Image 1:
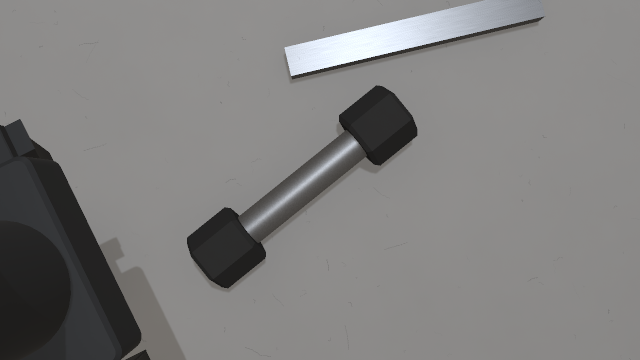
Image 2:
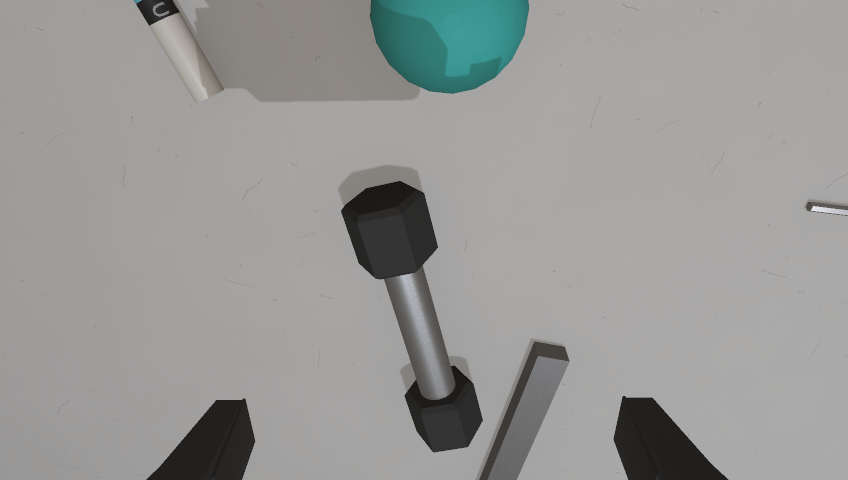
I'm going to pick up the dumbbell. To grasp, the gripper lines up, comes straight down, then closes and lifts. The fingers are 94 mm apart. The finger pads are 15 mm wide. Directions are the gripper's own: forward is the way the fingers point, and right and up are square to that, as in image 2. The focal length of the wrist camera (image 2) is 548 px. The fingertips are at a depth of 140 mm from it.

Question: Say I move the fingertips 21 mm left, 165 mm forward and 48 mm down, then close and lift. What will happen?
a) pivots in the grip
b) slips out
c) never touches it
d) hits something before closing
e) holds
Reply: b

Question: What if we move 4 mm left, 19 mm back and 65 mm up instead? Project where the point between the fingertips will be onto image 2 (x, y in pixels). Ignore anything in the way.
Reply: (410, 230)

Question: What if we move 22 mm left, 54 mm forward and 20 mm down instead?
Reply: (371, 344)

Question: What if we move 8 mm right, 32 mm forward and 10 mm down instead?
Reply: (456, 362)

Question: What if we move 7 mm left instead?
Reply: (406, 419)

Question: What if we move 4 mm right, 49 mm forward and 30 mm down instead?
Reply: (443, 374)

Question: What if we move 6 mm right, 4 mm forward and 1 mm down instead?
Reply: (456, 410)

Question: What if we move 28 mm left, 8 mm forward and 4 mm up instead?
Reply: (329, 385)

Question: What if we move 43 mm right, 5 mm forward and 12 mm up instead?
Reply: (603, 368)
